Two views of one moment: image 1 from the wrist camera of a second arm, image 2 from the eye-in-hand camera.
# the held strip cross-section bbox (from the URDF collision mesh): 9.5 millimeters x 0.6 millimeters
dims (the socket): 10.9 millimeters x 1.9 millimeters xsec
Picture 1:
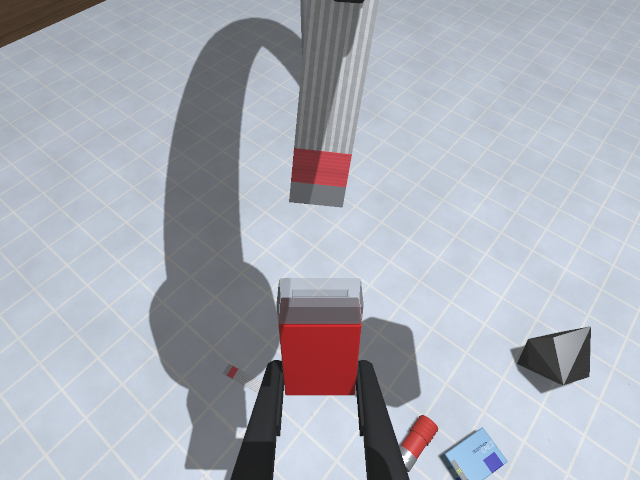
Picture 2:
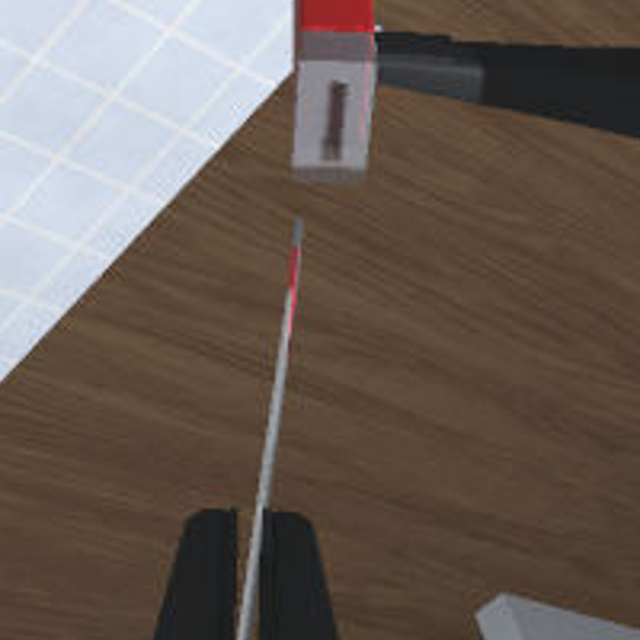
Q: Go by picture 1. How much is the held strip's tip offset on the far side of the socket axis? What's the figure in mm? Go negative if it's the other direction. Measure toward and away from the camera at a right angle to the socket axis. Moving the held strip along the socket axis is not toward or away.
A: 4

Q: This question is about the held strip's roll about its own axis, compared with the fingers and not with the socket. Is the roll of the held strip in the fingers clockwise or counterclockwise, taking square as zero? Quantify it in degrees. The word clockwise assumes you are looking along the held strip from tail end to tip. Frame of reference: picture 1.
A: Clockwise, 0.3°

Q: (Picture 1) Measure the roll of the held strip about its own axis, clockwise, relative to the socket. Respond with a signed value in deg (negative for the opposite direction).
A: -0.6

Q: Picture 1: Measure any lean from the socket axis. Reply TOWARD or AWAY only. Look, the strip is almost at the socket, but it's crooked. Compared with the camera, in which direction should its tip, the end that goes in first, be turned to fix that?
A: AWAY

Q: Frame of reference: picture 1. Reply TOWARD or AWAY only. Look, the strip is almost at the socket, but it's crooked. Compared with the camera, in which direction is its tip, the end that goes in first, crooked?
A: TOWARD

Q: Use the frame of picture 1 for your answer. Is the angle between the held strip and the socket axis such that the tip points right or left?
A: Left

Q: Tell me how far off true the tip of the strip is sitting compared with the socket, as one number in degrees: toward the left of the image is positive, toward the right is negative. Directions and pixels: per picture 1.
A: 7.0°
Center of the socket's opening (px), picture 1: [320, 292]
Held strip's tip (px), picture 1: [315, 204]
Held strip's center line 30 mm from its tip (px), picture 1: [341, 13]
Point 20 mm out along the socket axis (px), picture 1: [320, 209]
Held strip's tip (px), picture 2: [297, 258]
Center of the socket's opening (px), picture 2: [333, 124]
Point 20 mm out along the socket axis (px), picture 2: [337, 266]
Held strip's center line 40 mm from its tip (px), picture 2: [246, 624]
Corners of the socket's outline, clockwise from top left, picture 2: [327, 83], [346, 84], [338, 163], [320, 162]
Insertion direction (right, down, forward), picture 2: [0.02, -0.66, 0.75]
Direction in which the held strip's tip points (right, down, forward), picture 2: [0.11, -0.55, 0.82]
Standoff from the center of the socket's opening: 18 mm
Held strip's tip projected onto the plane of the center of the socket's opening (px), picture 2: [297, 128]
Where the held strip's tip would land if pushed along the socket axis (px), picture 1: [316, 278]
